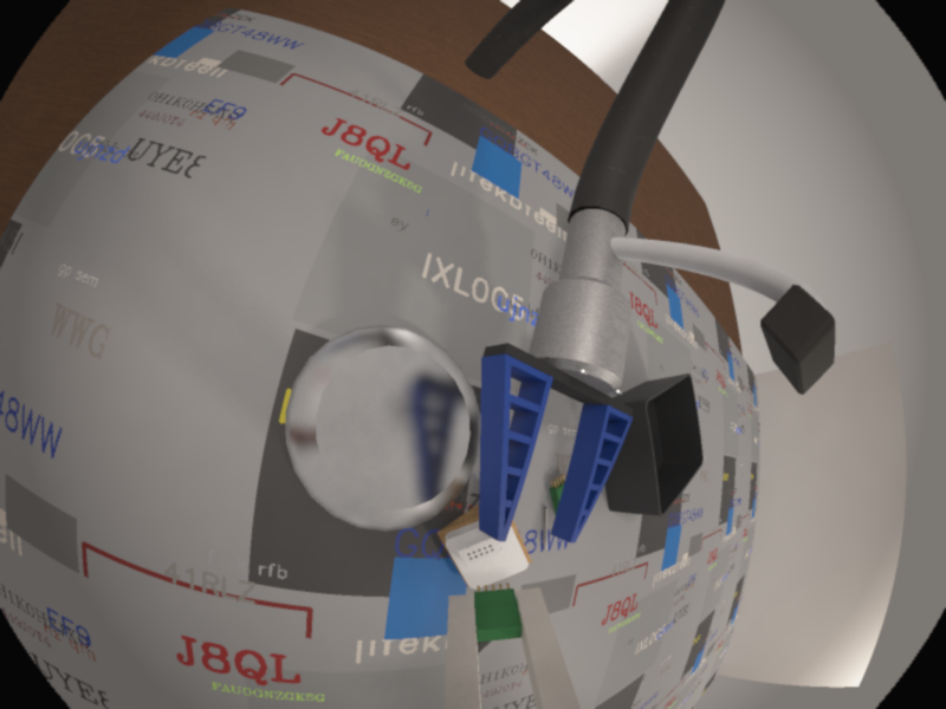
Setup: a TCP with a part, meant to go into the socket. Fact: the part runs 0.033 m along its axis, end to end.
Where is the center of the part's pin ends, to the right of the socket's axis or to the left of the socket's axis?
right
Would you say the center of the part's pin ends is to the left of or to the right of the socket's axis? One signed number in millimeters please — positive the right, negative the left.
1.8
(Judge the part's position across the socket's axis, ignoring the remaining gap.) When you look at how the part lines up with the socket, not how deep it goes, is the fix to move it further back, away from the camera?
Yes
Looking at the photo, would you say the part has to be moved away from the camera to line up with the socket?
Yes
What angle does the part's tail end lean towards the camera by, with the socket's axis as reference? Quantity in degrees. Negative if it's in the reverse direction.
-1
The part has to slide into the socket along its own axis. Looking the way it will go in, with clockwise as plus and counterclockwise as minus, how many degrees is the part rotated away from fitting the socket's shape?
+19°
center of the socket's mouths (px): (480, 552)
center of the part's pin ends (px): (493, 587)
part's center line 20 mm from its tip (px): (496, 614)
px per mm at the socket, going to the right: 1.7
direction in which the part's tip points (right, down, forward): [-0.03, -0.02, 1.00]
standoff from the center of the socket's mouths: 43.3 mm
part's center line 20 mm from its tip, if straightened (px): (500, 613)
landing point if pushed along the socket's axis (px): (481, 544)
